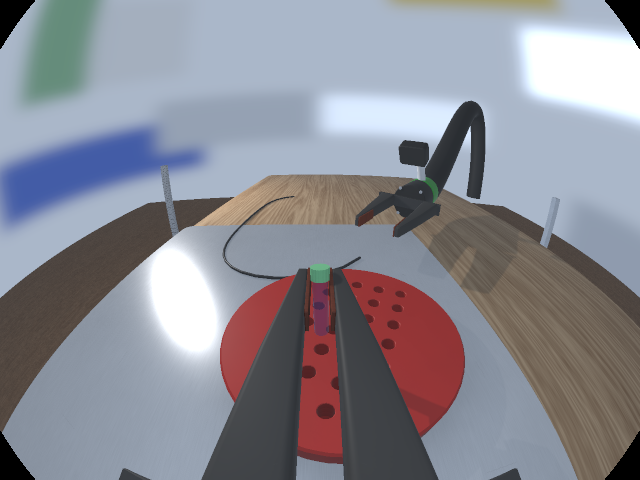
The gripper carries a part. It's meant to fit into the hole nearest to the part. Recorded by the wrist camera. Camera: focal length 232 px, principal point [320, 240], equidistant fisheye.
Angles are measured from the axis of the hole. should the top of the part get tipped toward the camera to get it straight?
yes

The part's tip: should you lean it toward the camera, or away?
away
